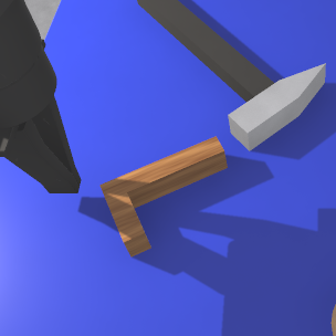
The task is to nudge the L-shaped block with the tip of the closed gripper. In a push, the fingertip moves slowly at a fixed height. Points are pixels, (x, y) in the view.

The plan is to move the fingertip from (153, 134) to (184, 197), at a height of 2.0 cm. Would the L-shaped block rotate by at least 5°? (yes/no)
yes
